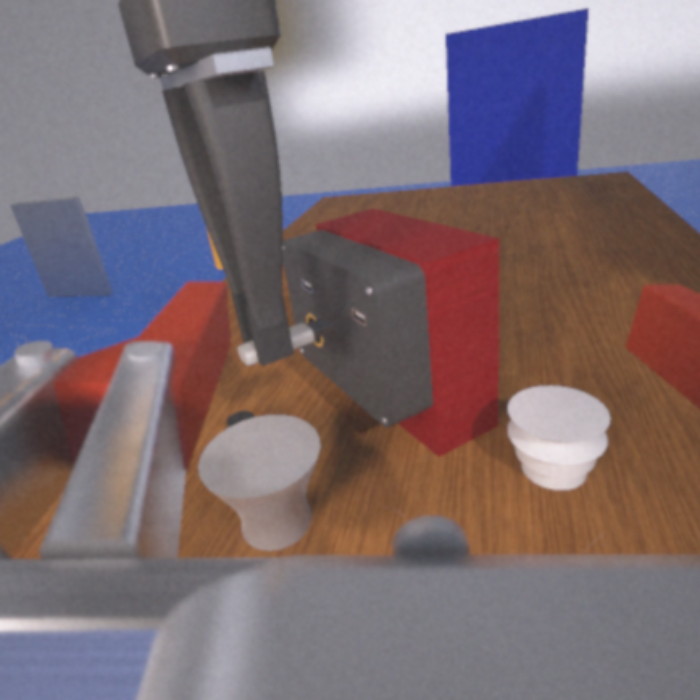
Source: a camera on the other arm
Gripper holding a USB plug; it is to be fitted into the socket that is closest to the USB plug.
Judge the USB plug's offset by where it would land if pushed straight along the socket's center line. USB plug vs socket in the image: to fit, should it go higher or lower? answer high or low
low
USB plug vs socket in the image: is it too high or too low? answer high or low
high
